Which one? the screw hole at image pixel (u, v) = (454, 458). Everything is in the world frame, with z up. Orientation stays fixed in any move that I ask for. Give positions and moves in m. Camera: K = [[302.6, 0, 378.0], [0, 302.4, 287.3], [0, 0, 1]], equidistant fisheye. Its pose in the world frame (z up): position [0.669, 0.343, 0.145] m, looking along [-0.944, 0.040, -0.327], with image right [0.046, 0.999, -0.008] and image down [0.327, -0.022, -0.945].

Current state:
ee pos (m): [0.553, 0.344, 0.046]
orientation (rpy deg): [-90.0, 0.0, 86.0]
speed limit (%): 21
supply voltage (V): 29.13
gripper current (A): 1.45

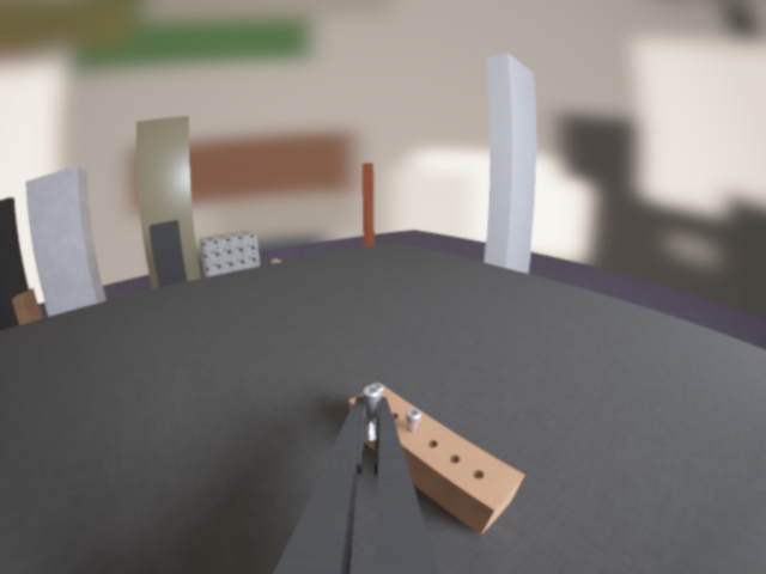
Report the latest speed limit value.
21%
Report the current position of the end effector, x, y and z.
[0.553, 0.344, 0.046]
